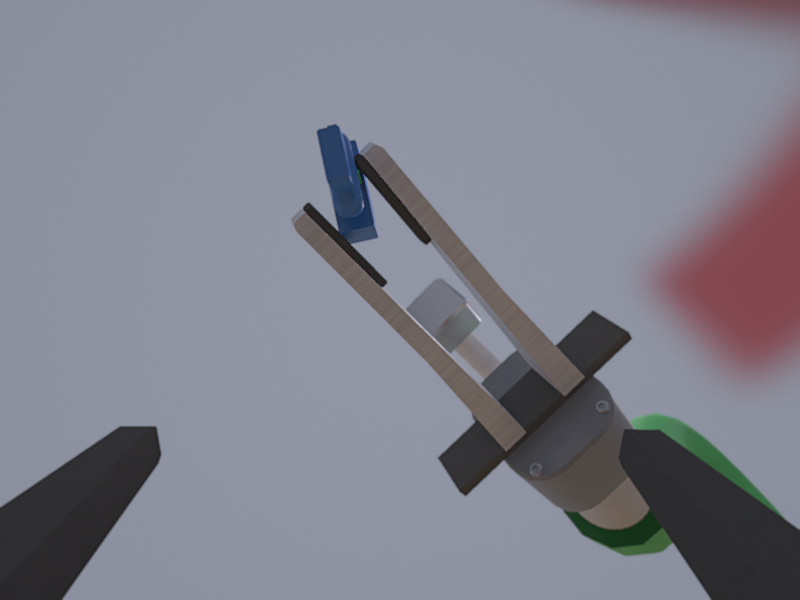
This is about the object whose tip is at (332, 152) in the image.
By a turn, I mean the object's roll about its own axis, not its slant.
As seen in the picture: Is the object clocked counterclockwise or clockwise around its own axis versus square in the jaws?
Clockwise

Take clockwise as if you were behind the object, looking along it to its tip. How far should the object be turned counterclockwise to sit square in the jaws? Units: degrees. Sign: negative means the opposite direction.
-31
